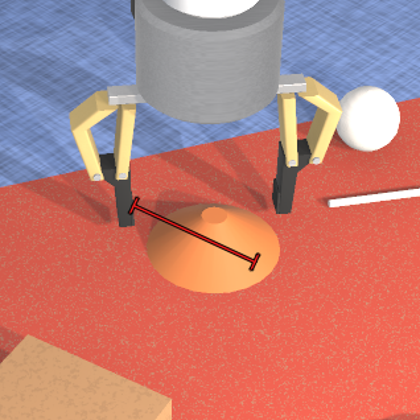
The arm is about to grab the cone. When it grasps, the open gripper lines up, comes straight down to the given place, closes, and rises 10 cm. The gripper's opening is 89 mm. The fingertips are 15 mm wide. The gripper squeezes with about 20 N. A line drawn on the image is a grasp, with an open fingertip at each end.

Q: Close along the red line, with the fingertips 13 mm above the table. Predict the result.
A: It slips out of the fingers as they lift.
